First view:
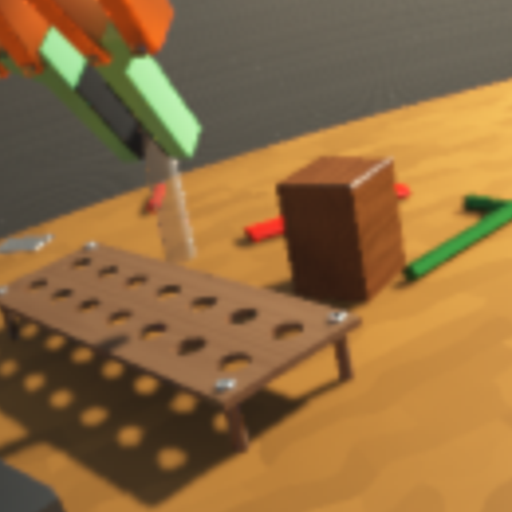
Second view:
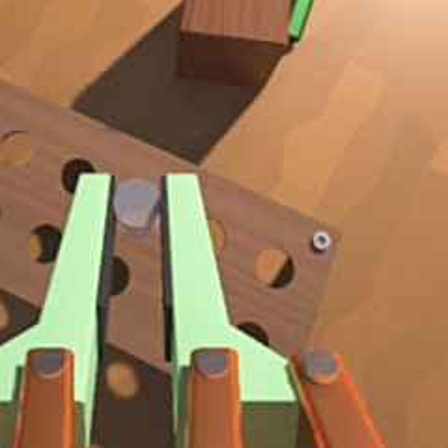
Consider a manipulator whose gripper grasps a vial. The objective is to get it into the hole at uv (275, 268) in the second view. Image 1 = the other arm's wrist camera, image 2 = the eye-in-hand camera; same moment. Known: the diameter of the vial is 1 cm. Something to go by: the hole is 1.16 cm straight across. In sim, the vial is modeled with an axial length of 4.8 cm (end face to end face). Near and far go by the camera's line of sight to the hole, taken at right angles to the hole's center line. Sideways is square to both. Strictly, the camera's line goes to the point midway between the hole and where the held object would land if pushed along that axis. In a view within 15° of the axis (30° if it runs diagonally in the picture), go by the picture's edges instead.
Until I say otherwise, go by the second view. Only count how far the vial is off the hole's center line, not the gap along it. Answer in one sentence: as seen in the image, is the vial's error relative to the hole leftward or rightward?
Its error is leftward.

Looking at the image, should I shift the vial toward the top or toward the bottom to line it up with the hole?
Shift it toward the bottom of the image.

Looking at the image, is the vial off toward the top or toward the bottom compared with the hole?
It's off toward the top of the image.
